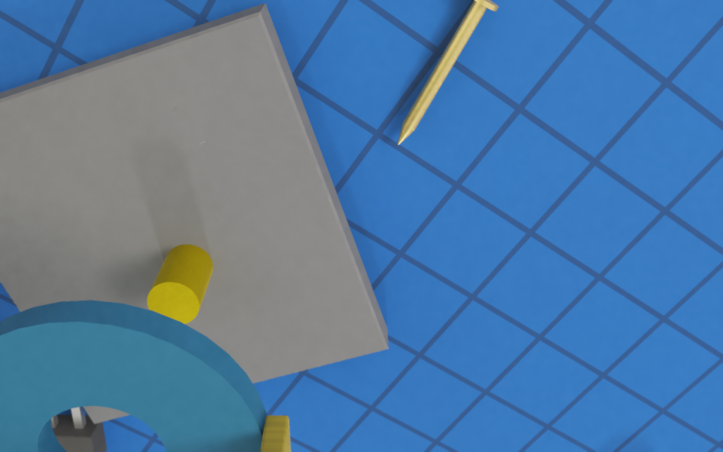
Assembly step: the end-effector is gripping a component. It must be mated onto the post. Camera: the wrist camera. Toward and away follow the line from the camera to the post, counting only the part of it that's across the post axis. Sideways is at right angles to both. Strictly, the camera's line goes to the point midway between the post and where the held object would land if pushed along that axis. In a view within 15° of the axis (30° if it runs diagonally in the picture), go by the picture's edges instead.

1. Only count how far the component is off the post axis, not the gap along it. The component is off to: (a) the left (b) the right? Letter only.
a

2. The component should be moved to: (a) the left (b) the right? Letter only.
b
